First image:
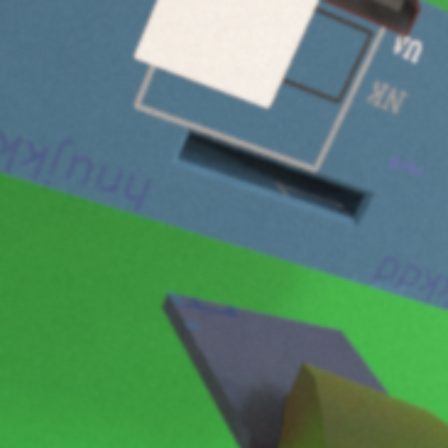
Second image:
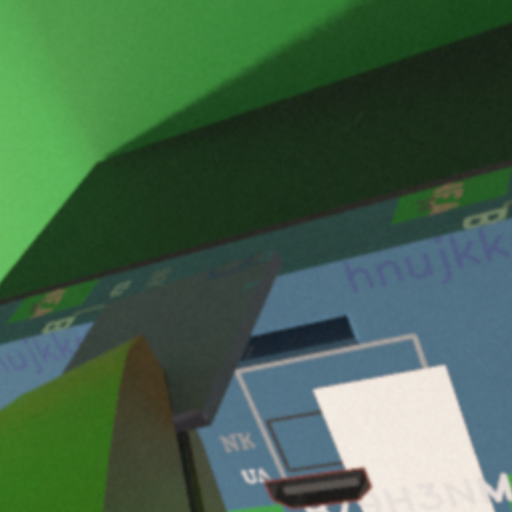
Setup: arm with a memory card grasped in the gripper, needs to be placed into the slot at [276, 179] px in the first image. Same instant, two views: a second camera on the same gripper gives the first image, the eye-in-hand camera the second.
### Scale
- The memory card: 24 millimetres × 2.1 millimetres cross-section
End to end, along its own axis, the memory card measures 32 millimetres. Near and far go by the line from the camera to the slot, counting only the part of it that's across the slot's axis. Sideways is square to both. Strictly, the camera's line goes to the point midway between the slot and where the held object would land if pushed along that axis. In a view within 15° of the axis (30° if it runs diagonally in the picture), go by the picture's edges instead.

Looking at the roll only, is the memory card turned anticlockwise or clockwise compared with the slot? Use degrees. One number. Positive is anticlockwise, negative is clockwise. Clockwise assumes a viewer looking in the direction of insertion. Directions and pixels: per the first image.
+3
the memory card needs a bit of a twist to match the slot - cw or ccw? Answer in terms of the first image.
cw
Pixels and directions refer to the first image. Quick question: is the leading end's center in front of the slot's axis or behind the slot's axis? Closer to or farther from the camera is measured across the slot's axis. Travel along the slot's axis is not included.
Behind
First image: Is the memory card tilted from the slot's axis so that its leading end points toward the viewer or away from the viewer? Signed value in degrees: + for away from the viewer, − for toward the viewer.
+1
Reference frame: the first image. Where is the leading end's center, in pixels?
(254, 318)
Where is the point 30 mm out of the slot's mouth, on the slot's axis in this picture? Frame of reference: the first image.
(370, 295)
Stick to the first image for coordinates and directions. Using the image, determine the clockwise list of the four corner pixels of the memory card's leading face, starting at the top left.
(166, 291), (341, 329), (334, 343), (161, 306)
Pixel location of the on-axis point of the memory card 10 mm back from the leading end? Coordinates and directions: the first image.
(280, 359)
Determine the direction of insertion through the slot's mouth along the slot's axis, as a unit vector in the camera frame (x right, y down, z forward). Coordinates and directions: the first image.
[-0.37, -0.54, 0.76]
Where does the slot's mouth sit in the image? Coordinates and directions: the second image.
(258, 348)
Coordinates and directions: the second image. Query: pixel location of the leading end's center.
(190, 284)
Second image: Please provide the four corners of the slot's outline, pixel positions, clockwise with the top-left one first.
(170, 356), (346, 317), (354, 340), (179, 376)
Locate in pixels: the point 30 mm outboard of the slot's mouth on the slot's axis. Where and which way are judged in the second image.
(194, 492)
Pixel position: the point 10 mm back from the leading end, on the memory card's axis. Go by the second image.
(166, 327)
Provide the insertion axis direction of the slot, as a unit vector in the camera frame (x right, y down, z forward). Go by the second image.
[0.35, -0.63, 0.70]
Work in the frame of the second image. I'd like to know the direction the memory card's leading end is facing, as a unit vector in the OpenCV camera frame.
[0.33, -0.63, 0.70]
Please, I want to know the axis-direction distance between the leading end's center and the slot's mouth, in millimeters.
8
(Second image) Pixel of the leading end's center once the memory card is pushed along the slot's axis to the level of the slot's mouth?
(208, 252)
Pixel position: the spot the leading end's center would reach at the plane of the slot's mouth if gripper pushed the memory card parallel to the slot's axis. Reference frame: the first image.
(234, 288)
